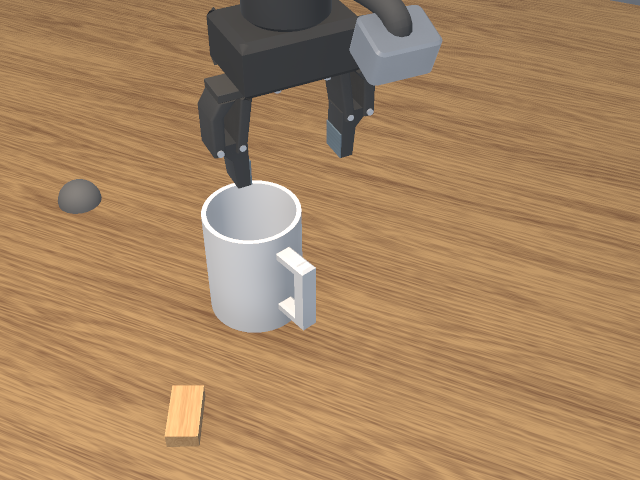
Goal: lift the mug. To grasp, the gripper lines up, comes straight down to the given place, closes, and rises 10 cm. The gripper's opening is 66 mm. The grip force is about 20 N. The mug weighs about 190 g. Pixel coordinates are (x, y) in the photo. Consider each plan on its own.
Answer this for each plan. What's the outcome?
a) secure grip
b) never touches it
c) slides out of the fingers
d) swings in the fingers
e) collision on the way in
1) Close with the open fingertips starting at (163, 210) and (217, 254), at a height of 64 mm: e
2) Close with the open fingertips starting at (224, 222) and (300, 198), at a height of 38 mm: b
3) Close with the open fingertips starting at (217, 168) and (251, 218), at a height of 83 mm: a
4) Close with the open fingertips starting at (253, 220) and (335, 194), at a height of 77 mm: a
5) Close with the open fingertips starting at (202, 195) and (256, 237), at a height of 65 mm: a
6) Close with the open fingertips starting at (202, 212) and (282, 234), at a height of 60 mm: e
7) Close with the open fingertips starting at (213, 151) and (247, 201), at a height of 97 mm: b
